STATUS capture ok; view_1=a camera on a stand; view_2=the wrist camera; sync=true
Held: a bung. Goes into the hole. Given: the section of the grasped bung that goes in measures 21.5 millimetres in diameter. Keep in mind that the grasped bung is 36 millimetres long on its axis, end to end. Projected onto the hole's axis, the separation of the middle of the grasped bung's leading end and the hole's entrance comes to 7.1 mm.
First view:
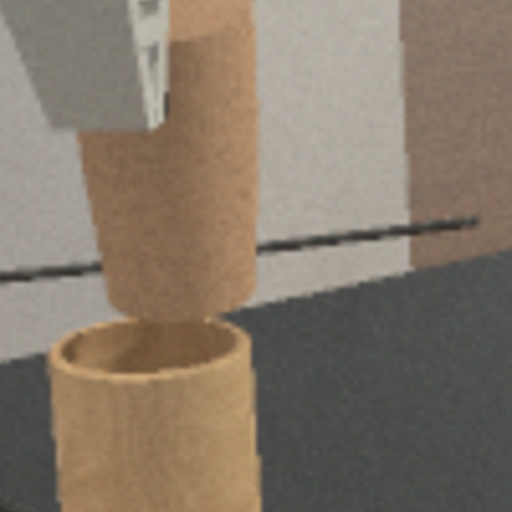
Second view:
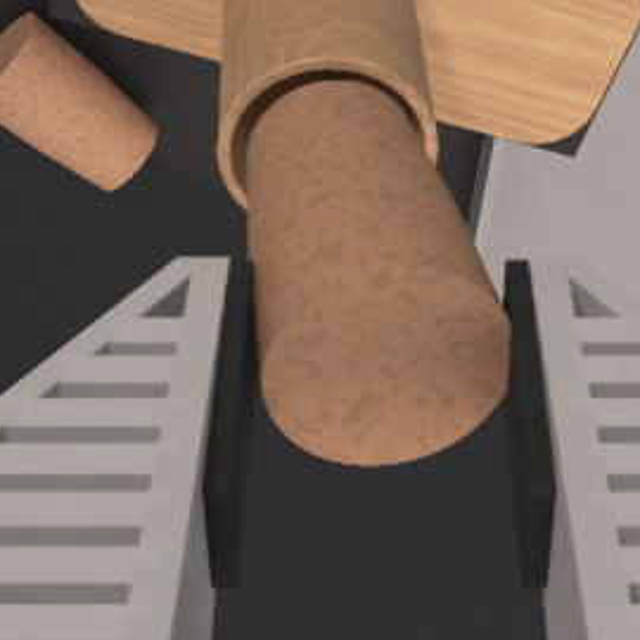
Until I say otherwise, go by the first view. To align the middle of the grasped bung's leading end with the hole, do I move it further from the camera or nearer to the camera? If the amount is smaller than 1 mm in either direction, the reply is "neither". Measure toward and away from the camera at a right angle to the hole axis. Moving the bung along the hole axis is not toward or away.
Further

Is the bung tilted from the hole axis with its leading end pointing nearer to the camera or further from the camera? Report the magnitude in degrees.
6° further

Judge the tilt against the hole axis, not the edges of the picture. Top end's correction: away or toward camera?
away

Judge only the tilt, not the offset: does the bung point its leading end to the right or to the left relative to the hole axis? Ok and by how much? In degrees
1° right

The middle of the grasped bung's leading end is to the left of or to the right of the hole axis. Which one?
Right

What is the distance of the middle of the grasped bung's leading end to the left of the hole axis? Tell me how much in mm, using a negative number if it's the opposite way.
-4.5
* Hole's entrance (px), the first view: (149, 345)
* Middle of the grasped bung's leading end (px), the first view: (181, 292)
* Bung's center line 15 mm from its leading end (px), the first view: (171, 177)
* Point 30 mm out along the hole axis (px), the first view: (132, 109)
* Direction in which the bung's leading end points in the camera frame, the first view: [0.07, 0.91, 0.40]
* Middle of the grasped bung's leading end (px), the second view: (330, 153)
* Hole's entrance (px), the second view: (328, 153)
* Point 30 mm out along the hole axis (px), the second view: (339, 326)
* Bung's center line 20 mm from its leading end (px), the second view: (361, 264)
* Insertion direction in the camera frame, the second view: [-0.06, -0.58, 0.81]
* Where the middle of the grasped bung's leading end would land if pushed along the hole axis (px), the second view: (328, 118)
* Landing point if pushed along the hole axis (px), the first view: (185, 346)
